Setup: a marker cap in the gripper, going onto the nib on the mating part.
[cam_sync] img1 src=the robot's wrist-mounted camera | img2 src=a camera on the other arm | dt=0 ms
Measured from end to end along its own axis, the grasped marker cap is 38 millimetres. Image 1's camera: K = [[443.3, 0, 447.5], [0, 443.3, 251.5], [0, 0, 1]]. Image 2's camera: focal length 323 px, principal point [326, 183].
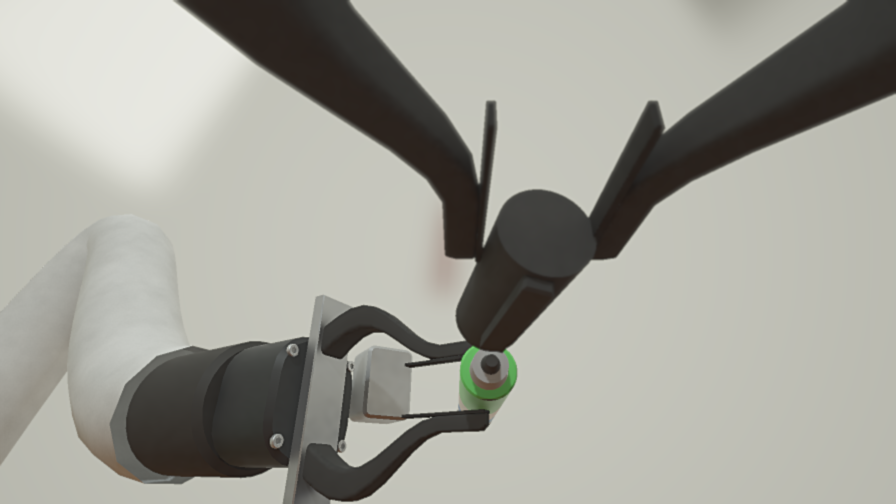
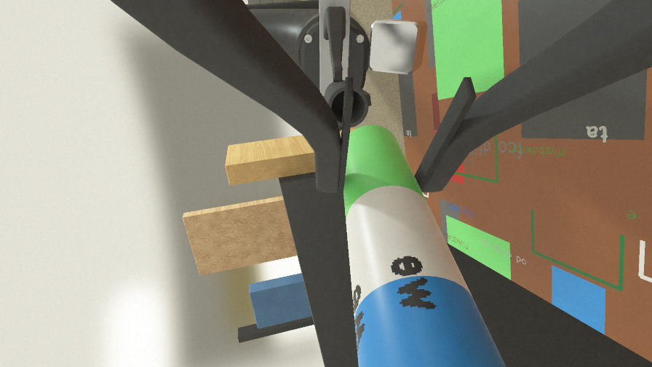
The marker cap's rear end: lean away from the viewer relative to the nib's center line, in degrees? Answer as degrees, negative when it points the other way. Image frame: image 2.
9
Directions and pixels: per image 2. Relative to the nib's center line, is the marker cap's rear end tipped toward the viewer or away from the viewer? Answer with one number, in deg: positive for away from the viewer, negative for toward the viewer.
9
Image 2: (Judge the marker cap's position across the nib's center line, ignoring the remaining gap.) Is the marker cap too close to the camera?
Yes.
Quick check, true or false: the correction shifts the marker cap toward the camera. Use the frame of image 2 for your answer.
False
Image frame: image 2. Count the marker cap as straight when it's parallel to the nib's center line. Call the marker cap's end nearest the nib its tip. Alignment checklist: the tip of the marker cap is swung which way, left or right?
right
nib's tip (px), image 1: [491, 360]
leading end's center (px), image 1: [489, 318]
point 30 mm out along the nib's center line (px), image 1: [502, 326]
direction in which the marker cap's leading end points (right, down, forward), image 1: [-0.15, 0.48, 0.86]
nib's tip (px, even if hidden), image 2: [364, 135]
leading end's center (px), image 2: [348, 107]
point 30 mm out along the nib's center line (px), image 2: [357, 107]
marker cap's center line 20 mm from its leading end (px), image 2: [343, 101]
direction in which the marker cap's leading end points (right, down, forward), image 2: [0.04, 0.36, -0.93]
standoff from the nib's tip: 23 mm
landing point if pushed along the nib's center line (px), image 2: [352, 129]
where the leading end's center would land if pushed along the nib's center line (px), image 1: [483, 344]
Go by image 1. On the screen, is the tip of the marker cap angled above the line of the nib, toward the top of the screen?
No
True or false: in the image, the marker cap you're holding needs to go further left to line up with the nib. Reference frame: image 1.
False
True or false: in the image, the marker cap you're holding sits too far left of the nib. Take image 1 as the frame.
True
